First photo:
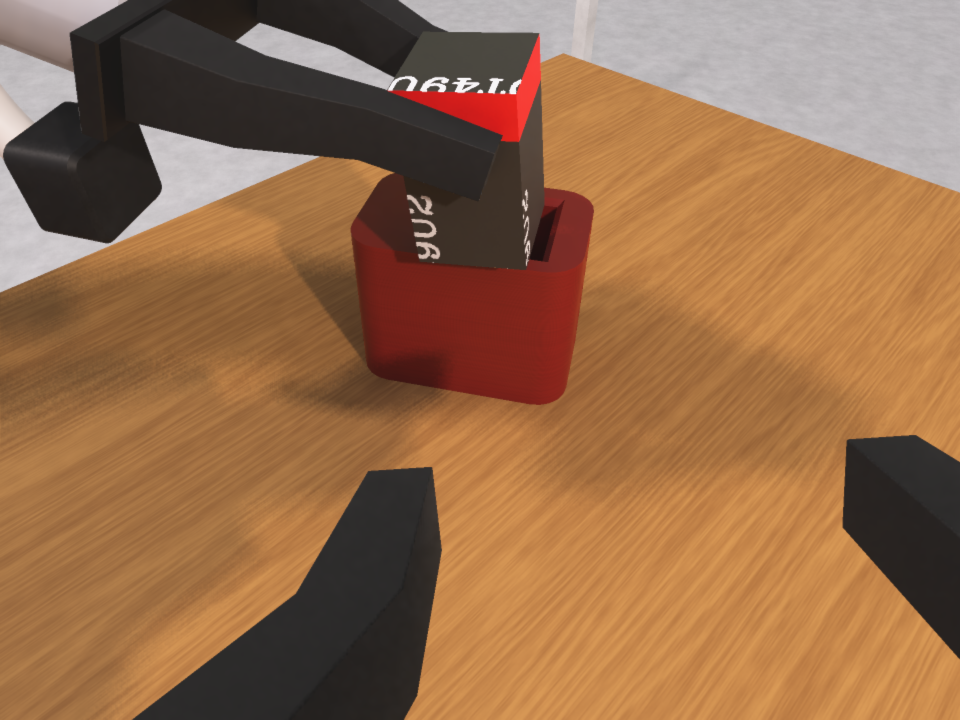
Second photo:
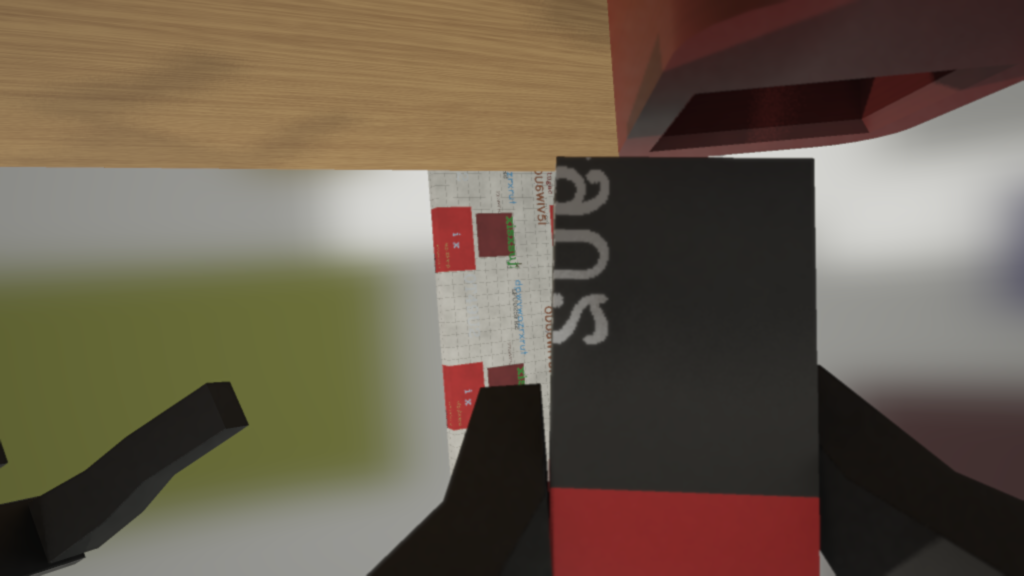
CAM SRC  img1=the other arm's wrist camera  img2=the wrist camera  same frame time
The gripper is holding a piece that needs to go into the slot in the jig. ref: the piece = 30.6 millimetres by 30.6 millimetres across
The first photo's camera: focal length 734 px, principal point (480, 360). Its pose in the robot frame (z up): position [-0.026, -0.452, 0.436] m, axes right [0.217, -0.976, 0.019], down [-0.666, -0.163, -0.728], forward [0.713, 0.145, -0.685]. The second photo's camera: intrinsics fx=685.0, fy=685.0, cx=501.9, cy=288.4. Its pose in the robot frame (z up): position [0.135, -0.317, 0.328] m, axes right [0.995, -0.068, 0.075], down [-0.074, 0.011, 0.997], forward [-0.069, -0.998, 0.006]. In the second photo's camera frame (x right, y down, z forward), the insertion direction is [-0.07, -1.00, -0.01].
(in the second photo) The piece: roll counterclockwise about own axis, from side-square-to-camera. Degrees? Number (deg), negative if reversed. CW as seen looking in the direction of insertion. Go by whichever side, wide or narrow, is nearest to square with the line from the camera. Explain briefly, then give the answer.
Across its tip, its midline runs from (554, 184) to (772, 186)
Square to the camera, that would run from (555, 188) to (776, 182)
So it's rolled about 9° clockwise
=> -9
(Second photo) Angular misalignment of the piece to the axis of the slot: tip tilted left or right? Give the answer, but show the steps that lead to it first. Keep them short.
Tip at (662, 185)
50 mm back along its center line: (660, 546)
If it were straight, that would be at (688, 535)
The difference has a component of 24.0 px left
At about 7.35 px/mm, that's 24.0 / 7.35 = 3.3 mm
Its tail end leans asin(3.3 / 50) = 4° that way, so its tip points right
=> Right
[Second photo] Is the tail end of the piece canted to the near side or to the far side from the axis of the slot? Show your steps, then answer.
If it were straight, the piece would be seen about 83° from end-on
It's seen about 77° from end-on
Its tail end leans 83 - 77 = 6° to the near side, so its tip points to the far side
=> Near side
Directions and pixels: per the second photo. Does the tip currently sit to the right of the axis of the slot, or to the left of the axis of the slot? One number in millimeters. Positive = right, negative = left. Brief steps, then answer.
Tip at (662, 185), slot at (797, 116)
Gap along the axis ≈ 8.3 mm
Pushed straight in, it lands at (658, 127)
Its miss has a component of 139.7 px left
Scale that way ≈ 7.47 px/mm
Offset = 139.7 / 7.47 = 18.7 mm
=> -18.7
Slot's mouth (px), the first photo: (500, 221)
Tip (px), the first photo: (484, 232)
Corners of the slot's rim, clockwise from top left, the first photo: (462, 189), (557, 202), (542, 257), (437, 242)
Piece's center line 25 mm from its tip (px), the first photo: (476, 157)
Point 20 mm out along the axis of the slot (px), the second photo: (807, 257)
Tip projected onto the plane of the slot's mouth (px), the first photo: (483, 255)
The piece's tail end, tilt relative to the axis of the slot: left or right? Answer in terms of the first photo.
Left
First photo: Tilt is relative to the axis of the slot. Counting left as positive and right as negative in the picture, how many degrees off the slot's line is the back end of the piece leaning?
6°
